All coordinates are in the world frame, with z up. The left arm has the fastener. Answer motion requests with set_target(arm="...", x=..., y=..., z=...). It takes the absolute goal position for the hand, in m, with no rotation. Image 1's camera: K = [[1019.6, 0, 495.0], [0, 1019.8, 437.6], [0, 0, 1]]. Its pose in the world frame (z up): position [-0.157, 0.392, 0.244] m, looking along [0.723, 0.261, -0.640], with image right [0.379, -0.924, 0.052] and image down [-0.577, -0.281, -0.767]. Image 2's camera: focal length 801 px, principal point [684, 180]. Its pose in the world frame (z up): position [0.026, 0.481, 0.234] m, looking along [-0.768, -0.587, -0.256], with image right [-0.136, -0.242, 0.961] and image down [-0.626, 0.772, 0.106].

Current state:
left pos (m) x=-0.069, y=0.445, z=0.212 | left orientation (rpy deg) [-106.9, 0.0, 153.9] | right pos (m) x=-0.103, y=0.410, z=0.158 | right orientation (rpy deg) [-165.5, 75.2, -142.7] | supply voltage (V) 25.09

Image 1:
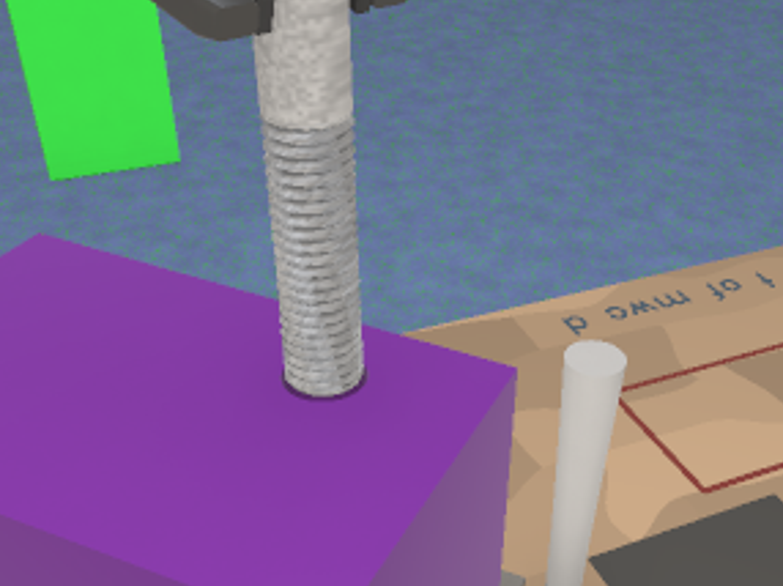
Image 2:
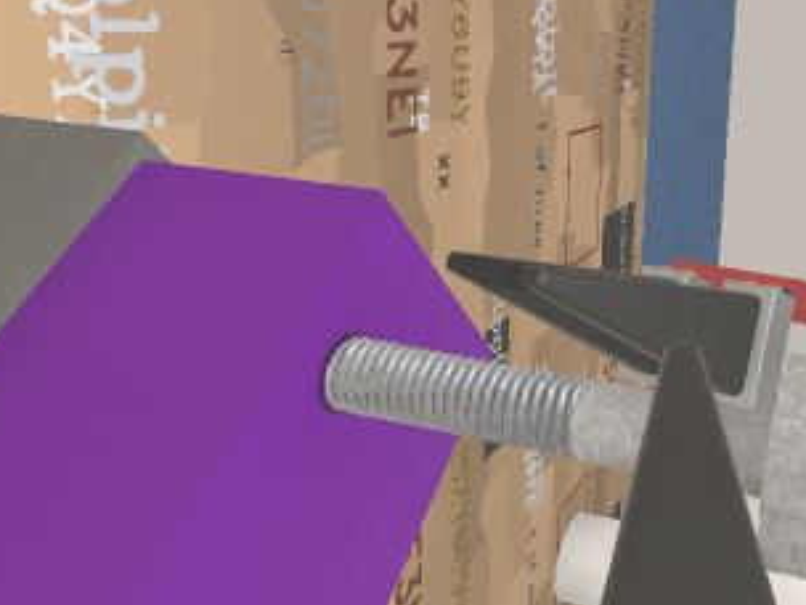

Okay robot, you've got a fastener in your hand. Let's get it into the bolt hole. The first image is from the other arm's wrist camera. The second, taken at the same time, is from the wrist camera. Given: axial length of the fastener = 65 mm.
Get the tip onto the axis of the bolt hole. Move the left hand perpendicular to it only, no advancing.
set_target(arm="left", x=-0.069, y=0.445, z=0.212)
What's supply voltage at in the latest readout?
25.09 V
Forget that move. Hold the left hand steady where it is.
set_target(arm="left", x=-0.069, y=0.445, z=0.212)
